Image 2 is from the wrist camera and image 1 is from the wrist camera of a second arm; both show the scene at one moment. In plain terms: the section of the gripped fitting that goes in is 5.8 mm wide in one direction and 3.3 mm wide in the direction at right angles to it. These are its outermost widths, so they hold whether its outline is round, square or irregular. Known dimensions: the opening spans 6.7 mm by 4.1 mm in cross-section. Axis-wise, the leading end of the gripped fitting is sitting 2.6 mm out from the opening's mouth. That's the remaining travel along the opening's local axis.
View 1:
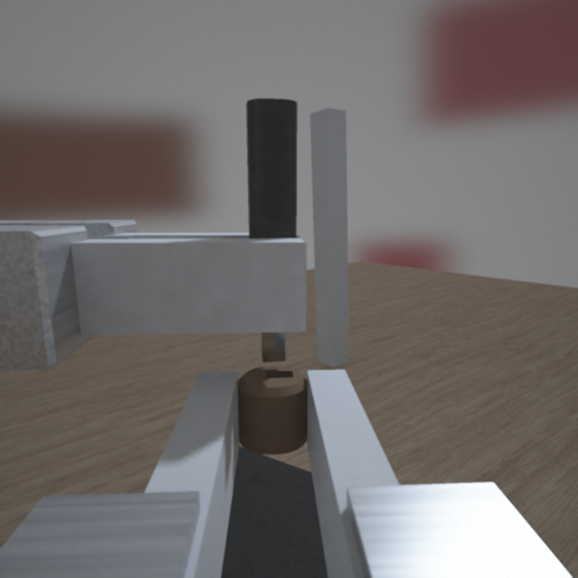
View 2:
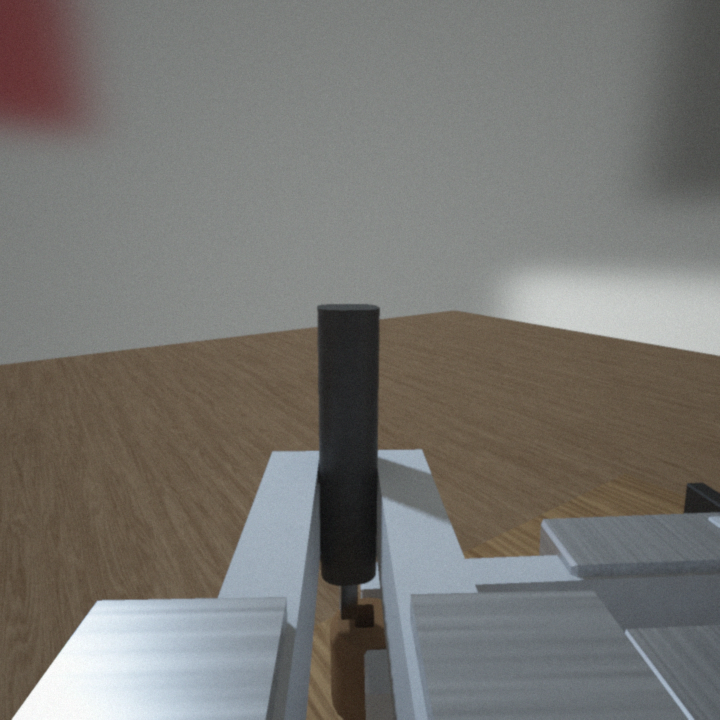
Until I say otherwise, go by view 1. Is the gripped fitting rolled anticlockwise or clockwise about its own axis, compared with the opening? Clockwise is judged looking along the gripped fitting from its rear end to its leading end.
Anticlockwise
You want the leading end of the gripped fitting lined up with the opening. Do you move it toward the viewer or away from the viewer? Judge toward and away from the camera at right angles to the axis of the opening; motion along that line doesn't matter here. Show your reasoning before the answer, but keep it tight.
View 1: leading end at (273, 359), opening at (279, 374)
View 2: leading end at (347, 609), opening at (364, 615)
Let g be the gap along the axis, d the offset away from view 1's camera, and s the offset to the right in view 1
s ≈ -1.4 mm
In view 1 it looks 3.7 mm out along the axis: 0.91 g + 0.41 d = 3.7
In view 2 it looks -3.3 mm across the axis (right is positive): -1.0 d - 0.03 s = -3.3
Solving: g = 2.6 mm, d = 3.3 mm
Answer: Toward
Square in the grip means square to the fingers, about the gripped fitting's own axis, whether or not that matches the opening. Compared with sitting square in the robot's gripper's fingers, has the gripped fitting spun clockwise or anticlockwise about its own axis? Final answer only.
Anticlockwise
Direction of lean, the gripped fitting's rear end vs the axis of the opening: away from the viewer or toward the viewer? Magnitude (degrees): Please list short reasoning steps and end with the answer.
Leading end at (273, 359)
50 mm back along its center line: (271, 150)
If it were straight, that would be at (271, 150)
The difference has a component of 0.3 px toward the viewer
At about 0.6 px/mm, that's 0.3 / 0.6 = 0.5 mm
Its rear end leans asin(0.5 / 50) = 1° that way, so its leading end points away from the viewer
Answer: 1 deg toward
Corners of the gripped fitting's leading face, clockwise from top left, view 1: (261, 357), (284, 356), (285, 361), (262, 362)
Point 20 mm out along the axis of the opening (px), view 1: (279, 294)
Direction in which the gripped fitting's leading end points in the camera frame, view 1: [0.00, 0.98, 0.21]
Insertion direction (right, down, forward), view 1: [0.00, 0.98, 0.20]
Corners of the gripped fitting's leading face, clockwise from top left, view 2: (338, 600), (354, 598), (357, 619), (340, 620)
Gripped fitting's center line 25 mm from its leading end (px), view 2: (348, 492)
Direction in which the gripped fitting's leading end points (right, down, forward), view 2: [-0.01, 0.98, 0.20]
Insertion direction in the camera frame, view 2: [0.00, 0.98, 0.20]
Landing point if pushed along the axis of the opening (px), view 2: (348, 620)
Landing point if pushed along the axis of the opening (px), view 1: (273, 369)
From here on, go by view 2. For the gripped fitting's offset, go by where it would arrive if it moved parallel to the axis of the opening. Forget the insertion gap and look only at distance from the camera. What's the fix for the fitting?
Move it away from the camera.
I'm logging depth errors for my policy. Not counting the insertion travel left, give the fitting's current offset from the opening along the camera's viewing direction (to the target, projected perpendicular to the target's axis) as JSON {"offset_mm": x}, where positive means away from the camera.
{"offset_mm": -1.4}
